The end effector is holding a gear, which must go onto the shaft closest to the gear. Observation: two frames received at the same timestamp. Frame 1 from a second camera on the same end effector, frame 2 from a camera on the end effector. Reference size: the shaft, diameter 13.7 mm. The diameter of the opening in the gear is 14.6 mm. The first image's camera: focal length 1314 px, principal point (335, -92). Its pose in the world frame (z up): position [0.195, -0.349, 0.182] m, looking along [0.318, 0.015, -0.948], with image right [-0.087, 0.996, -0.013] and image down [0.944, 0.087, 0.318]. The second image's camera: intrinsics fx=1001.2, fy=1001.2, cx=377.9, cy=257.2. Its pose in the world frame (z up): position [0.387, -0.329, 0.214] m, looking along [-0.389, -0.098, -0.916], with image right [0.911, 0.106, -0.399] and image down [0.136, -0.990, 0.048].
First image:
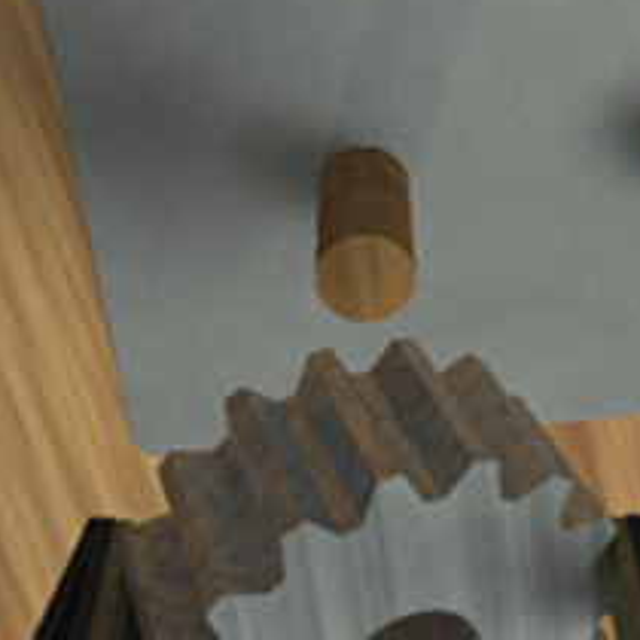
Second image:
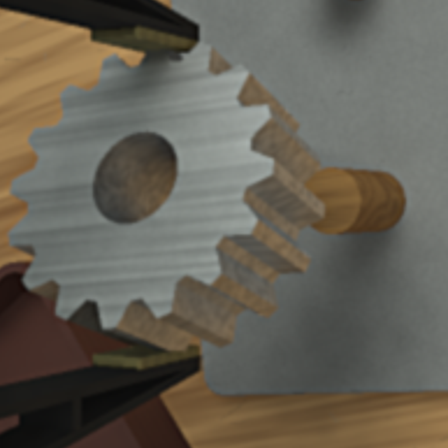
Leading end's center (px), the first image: (338, 533)
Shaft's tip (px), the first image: (365, 279)
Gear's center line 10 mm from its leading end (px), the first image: (376, 611)
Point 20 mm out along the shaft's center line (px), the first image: (367, 377)
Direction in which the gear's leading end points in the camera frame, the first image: [-0.35, -0.31, 0.89]
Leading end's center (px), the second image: (196, 218)
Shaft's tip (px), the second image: (330, 200)
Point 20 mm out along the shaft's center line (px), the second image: (282, 200)
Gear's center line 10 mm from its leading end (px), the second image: (162, 196)
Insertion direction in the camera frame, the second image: [0.40, -0.05, 0.92]
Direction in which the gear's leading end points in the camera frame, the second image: [0.36, 0.31, 0.88]
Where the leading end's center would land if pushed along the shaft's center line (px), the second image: (323, 215)
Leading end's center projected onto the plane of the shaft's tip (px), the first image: (342, 270)
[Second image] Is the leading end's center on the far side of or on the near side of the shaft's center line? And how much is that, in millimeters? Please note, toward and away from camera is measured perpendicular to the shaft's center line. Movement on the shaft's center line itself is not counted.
Far side, 2 mm
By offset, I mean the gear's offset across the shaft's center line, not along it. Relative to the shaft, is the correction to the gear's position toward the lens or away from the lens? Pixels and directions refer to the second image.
Toward the lens
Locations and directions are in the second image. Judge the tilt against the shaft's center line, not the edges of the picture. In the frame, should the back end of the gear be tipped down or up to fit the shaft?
down
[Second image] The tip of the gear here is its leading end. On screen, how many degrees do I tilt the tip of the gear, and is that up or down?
21°, up
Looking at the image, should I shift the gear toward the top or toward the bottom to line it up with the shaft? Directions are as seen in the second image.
Shift it toward the top of the image.
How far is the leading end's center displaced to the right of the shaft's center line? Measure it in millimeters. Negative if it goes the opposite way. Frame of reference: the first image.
-3
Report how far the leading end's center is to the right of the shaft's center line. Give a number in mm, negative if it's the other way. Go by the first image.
-3
